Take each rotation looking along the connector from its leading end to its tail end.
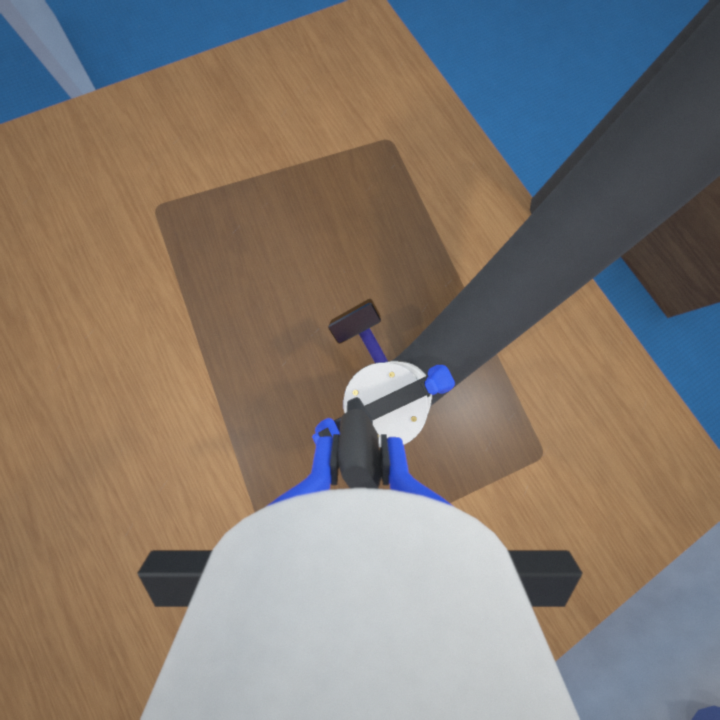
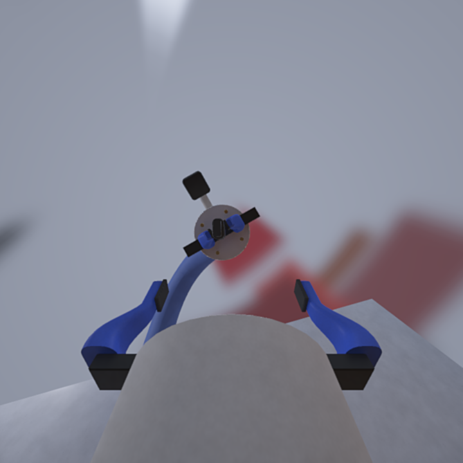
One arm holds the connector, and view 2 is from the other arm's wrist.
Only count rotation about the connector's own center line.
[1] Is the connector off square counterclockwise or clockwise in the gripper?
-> clockwise
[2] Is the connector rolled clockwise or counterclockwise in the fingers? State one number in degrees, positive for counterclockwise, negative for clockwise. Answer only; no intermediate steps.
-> -26.9
